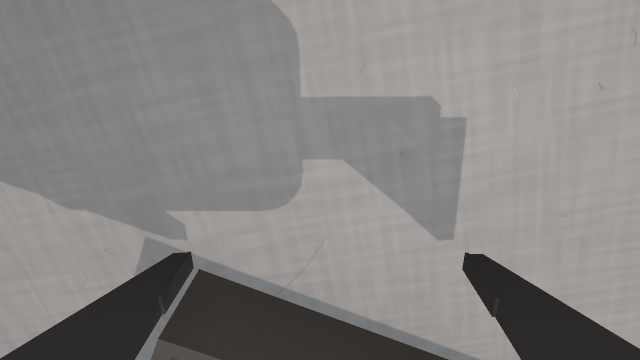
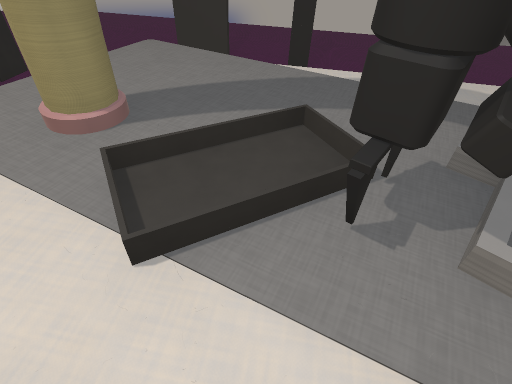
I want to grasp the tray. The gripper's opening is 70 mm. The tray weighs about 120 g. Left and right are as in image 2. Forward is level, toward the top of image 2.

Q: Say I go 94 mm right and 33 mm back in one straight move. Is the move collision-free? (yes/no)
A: no
